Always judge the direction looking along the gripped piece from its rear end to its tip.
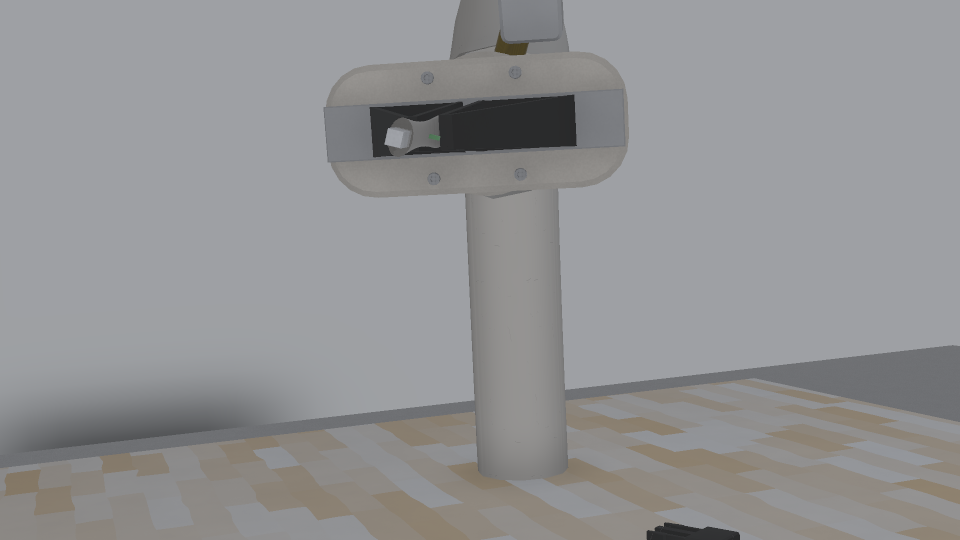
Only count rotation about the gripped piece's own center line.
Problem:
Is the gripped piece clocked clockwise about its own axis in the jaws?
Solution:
No
